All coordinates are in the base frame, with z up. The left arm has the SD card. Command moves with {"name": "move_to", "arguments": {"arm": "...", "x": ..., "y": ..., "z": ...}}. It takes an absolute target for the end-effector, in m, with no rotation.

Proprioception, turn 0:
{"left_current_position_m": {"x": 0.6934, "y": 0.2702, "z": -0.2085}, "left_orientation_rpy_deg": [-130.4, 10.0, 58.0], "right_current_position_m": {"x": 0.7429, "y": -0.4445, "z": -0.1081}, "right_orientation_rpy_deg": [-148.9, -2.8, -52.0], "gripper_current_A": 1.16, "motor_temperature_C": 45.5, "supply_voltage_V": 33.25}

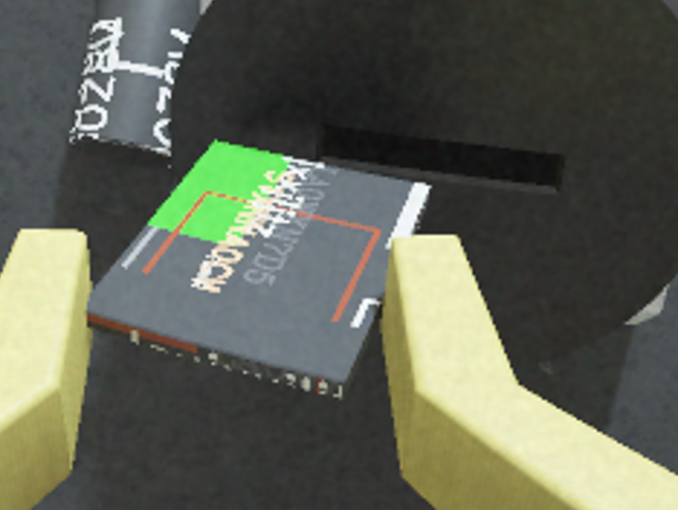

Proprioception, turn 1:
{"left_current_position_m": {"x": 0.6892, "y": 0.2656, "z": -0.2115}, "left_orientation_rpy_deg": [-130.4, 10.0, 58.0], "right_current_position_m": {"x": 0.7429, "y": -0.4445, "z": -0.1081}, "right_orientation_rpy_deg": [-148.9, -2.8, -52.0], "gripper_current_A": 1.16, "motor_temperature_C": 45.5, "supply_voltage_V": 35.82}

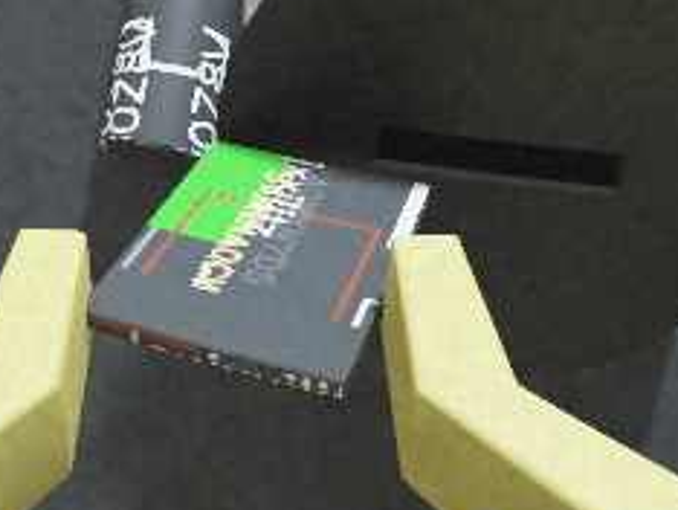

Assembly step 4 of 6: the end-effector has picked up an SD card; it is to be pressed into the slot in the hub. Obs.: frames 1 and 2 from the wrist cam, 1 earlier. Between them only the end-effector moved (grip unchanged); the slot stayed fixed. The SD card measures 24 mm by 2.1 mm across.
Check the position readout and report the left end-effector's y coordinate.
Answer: 0.2656 m
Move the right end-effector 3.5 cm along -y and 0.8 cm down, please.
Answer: {"name": "move_to", "arguments": {"arm": "right", "x": 0.7429, "y": -0.4795, "z": -0.1161}}
